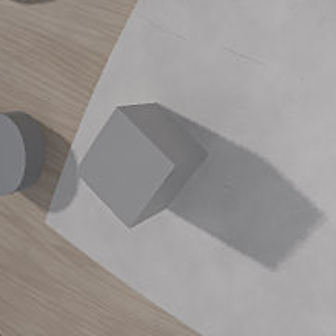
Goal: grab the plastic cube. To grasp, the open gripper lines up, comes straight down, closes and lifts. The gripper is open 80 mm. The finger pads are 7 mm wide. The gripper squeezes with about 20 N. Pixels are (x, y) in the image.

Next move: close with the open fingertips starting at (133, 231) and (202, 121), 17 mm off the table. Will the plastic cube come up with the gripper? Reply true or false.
true
